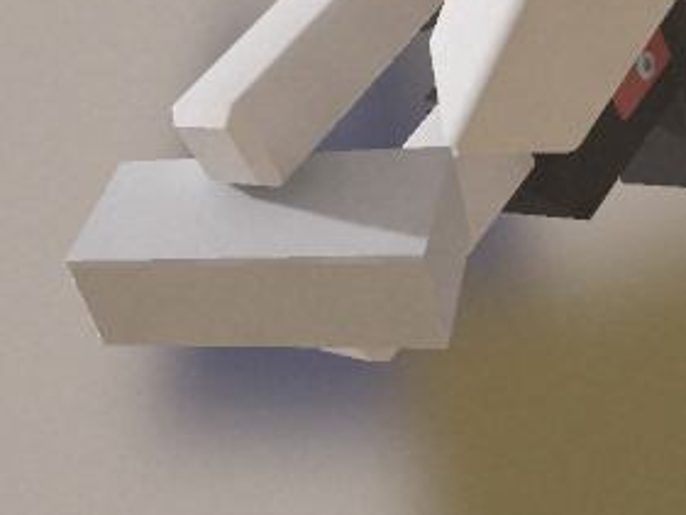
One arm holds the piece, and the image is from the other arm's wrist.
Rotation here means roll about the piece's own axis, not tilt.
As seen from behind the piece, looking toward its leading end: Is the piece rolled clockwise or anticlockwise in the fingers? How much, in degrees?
anticlockwise, 13.6°
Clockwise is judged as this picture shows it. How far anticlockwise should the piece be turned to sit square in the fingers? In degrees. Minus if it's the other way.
+13.6
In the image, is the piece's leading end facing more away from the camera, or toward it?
toward
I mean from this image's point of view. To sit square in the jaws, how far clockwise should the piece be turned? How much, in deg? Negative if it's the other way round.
-13.6
